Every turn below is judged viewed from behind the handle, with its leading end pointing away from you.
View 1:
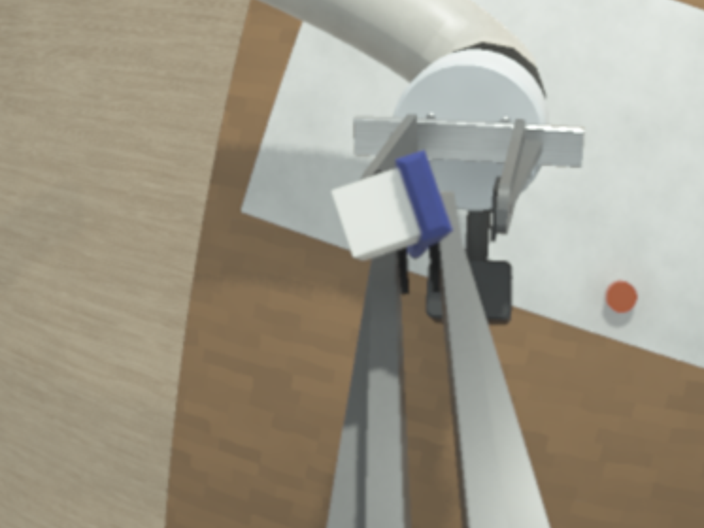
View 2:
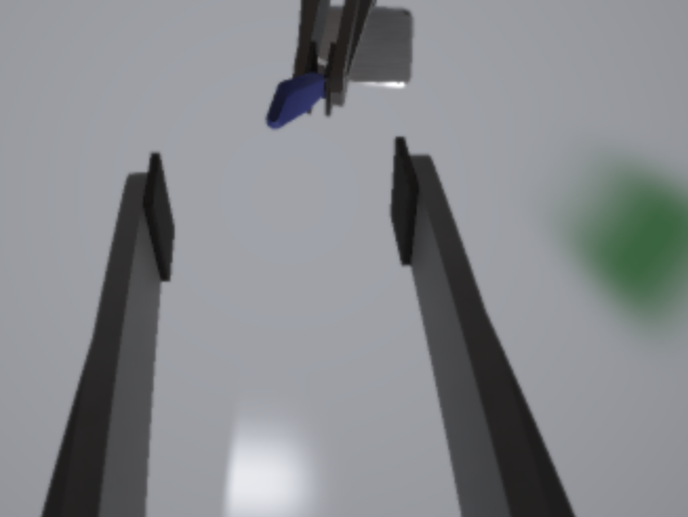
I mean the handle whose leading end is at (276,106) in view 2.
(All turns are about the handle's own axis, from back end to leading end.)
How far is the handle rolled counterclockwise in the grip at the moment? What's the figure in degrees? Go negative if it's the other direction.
15
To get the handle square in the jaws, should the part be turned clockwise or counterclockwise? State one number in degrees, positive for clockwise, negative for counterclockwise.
15
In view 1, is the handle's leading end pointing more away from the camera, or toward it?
away
